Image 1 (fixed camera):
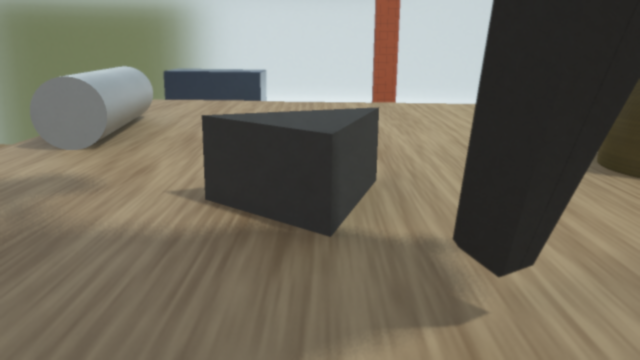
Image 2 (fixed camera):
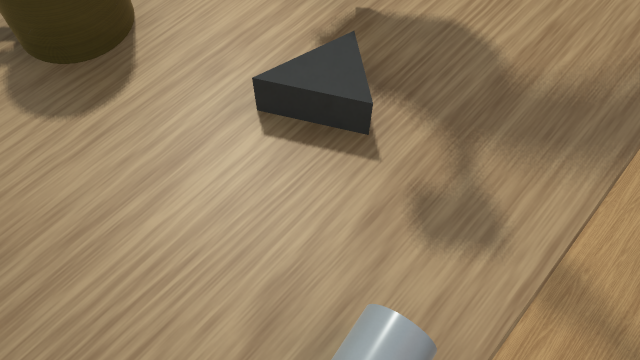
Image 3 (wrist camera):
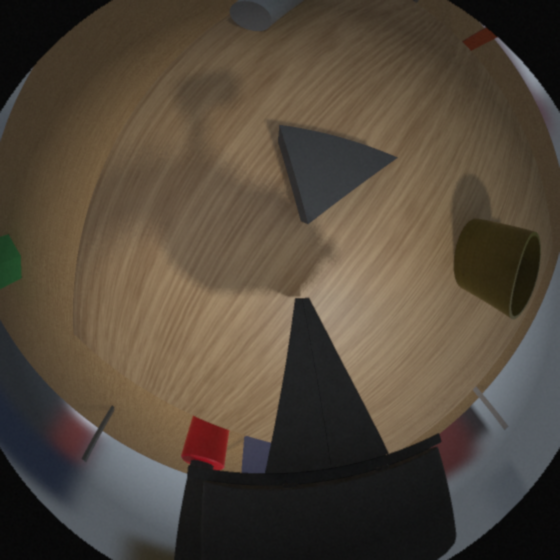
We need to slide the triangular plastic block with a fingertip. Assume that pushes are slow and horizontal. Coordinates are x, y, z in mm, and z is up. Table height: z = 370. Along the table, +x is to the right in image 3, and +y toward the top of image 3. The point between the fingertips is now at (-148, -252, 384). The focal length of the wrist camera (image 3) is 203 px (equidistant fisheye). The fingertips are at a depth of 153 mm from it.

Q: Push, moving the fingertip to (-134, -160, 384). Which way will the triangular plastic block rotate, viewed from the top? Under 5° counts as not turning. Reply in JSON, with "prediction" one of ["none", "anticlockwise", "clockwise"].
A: {"prediction": "clockwise"}
